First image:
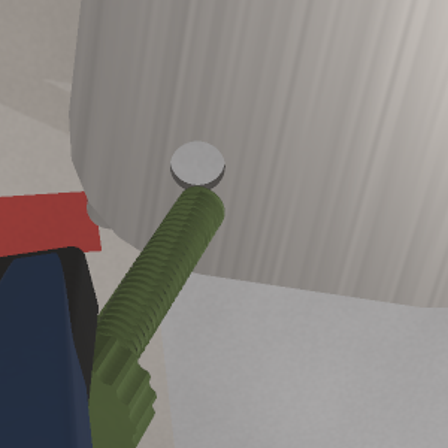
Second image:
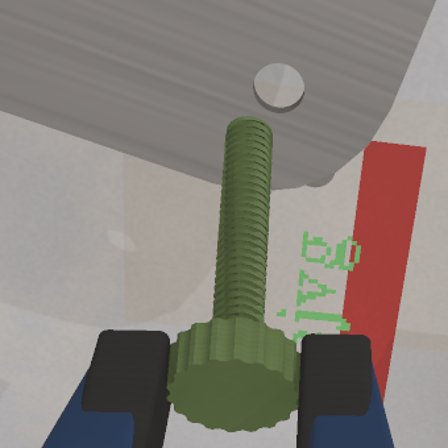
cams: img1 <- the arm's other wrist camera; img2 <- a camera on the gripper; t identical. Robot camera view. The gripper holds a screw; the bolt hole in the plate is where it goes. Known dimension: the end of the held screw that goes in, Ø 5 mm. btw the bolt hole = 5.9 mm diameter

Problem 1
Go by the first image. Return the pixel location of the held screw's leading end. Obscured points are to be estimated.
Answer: (202, 207)
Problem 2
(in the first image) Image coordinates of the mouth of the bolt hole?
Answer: (197, 167)
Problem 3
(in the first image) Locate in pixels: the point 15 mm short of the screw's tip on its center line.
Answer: (147, 291)
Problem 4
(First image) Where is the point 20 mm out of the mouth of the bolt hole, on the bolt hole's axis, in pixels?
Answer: (198, 261)
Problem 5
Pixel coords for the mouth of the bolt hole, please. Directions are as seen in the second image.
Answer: (278, 88)
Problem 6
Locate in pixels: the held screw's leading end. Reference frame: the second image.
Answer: (249, 132)
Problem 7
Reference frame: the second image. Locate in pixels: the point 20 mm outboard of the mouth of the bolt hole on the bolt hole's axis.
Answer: (270, 165)
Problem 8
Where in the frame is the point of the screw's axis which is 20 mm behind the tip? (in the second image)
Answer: (240, 281)
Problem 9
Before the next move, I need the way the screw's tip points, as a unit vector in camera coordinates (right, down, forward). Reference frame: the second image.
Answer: [-0.02, -0.86, 0.51]
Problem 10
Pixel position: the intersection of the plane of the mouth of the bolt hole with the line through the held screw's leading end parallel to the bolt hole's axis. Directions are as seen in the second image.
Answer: (257, 81)
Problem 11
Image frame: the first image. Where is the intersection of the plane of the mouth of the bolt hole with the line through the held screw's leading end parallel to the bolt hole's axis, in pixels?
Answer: (201, 144)
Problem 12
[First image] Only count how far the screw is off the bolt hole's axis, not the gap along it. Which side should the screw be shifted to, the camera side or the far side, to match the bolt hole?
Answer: The far side, 3 mm.
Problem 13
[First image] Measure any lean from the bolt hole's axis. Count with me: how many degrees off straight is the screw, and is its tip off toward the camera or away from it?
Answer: 3 degrees, toward the camera.
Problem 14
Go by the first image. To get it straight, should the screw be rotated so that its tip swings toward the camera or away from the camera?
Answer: Away from the camera
